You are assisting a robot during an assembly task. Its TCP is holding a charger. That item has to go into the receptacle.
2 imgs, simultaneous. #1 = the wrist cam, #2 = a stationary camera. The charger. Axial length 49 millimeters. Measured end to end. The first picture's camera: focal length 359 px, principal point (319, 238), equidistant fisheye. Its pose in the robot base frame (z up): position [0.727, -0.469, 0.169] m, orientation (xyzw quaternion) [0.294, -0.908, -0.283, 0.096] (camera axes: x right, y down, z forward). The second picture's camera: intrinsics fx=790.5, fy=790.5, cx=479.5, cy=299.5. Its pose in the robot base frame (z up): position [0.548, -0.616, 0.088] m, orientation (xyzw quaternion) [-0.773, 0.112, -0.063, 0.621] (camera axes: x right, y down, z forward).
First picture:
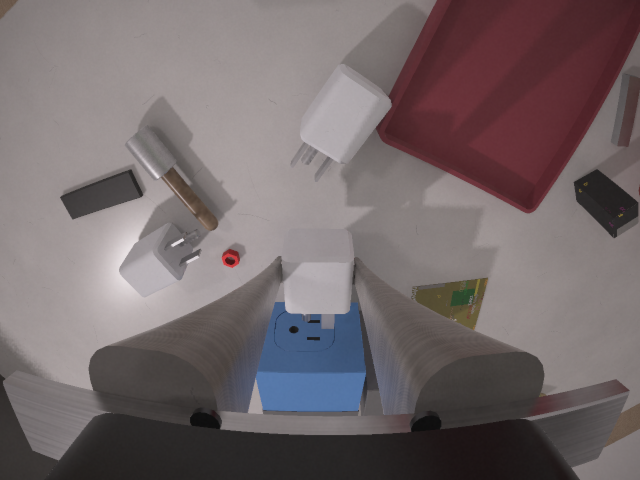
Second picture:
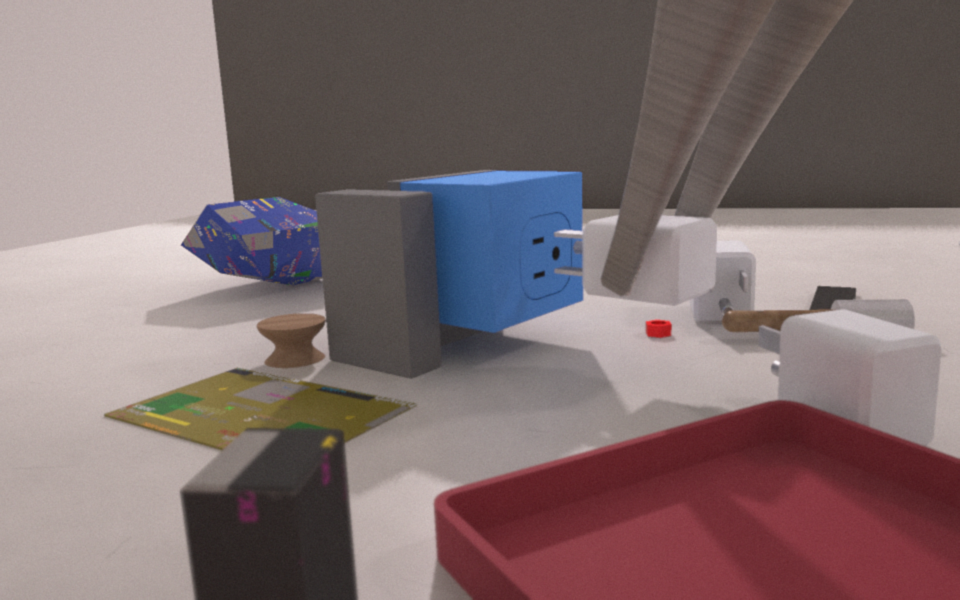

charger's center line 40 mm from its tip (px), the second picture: (671, 258)
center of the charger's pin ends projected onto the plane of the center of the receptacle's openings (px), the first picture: (317, 336)
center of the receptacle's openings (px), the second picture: (546, 255)
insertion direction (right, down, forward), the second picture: [-0.76, -0.11, 0.64]
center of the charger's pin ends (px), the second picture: (566, 249)
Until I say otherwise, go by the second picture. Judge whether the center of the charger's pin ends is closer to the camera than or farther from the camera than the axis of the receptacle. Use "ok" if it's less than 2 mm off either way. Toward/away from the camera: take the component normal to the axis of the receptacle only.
closer
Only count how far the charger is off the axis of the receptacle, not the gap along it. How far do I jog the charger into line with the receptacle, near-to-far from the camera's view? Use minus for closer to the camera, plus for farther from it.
+8.0 mm
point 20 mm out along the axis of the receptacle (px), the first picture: (303, 304)
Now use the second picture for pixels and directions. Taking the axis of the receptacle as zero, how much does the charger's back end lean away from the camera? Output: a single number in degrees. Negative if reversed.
0
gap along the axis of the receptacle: 13.9 mm
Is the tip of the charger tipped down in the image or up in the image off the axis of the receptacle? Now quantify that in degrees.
0°
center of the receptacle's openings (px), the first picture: (304, 329)
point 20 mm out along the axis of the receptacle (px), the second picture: (592, 260)
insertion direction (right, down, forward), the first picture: [-0.01, 0.82, 0.57]
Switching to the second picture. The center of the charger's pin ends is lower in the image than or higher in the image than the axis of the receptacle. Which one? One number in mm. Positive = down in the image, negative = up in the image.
-2.9
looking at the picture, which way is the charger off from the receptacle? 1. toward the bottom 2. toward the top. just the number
2
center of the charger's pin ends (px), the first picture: (317, 319)
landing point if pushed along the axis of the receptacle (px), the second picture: (535, 246)
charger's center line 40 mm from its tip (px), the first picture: (318, 258)
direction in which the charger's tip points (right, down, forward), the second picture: [-0.77, -0.12, 0.63]
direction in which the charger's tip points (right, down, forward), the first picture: [-0.01, 0.83, 0.56]
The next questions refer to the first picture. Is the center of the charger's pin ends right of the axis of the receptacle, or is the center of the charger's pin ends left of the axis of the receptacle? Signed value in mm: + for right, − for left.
7.2
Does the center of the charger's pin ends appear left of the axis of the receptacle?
no
